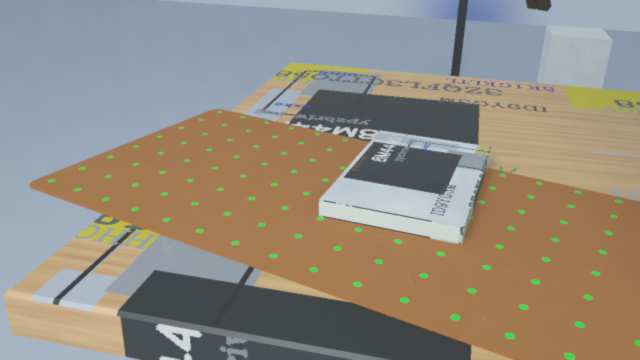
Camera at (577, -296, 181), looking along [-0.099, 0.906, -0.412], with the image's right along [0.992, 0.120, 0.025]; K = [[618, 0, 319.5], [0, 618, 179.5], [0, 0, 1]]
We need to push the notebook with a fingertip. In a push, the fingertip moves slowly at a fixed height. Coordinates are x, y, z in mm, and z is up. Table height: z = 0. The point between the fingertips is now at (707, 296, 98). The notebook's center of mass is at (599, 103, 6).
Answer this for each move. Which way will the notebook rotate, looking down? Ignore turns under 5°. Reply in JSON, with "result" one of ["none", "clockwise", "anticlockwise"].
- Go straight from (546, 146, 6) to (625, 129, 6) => {"result": "clockwise"}
